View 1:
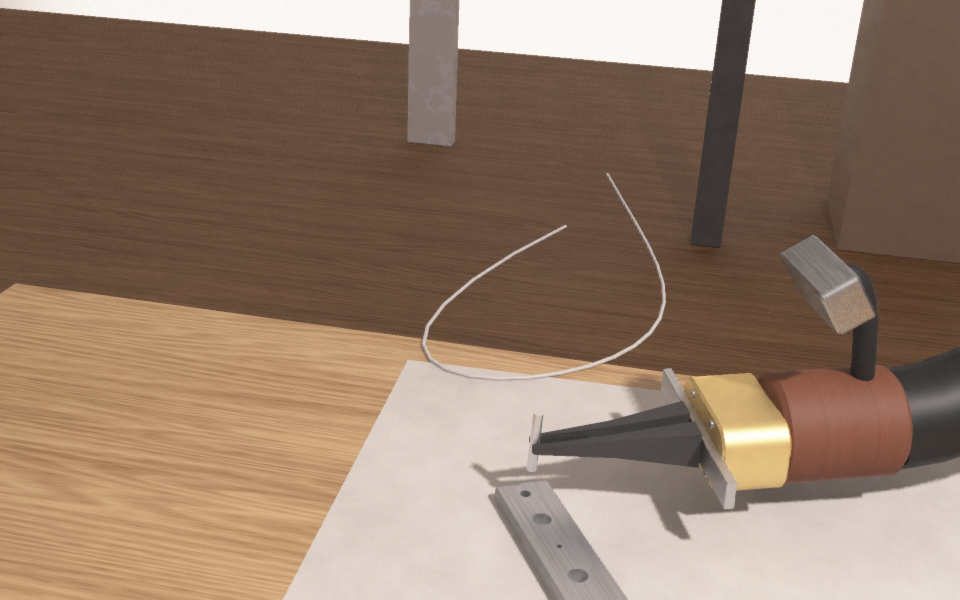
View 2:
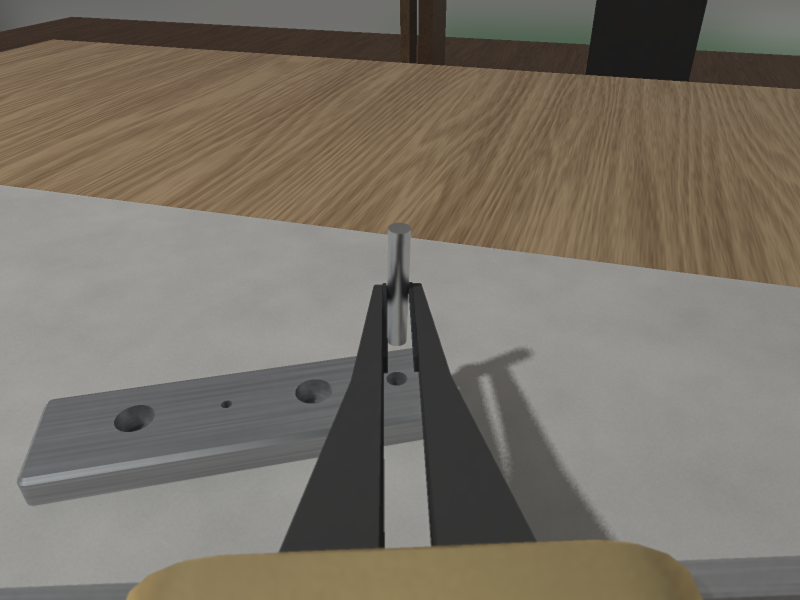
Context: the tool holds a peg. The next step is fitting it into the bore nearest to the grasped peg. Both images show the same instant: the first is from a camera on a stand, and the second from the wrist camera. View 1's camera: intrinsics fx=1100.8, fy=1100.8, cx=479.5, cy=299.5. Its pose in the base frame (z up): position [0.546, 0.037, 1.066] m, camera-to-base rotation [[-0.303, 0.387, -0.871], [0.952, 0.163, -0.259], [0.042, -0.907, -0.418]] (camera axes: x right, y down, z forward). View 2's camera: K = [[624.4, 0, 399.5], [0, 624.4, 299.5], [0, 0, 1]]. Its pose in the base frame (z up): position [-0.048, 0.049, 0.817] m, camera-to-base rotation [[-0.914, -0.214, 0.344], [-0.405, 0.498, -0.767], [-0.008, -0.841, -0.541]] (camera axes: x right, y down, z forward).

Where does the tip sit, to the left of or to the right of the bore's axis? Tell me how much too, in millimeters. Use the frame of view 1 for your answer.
2.5 mm right

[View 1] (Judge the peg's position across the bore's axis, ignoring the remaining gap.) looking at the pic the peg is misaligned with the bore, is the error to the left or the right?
to the right

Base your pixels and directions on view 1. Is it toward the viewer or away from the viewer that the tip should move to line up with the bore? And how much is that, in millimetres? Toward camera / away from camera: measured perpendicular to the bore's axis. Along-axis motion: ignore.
0.6 mm toward

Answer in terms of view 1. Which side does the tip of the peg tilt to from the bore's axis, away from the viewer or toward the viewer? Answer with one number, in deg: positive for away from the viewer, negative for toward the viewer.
-2

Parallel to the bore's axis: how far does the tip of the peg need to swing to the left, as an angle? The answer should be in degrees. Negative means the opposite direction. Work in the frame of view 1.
-3

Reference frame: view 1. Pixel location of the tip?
(531, 469)

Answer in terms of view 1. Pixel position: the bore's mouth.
(525, 493)

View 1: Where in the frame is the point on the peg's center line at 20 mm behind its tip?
(535, 439)

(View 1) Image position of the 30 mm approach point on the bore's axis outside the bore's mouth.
(528, 450)

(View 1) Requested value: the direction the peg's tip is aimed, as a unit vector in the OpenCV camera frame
[-0.09, 0.92, 0.38]

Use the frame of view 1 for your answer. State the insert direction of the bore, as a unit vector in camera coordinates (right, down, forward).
[-0.04, 0.91, 0.42]

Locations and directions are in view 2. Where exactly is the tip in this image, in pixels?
(396, 339)

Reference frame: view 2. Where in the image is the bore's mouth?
(396, 378)

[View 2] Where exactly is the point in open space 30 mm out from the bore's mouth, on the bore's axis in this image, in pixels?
(395, 297)

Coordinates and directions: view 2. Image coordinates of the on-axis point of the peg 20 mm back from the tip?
(398, 283)

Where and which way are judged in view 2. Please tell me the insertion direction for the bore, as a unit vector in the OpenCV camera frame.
[0.01, 0.84, 0.54]

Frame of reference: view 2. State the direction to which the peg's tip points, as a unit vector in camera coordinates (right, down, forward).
[-0.02, 0.81, 0.58]

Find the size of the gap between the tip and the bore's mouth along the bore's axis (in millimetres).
17.1

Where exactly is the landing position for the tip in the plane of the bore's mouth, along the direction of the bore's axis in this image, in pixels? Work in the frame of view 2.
(397, 384)

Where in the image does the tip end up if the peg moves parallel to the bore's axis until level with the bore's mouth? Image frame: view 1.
(529, 493)
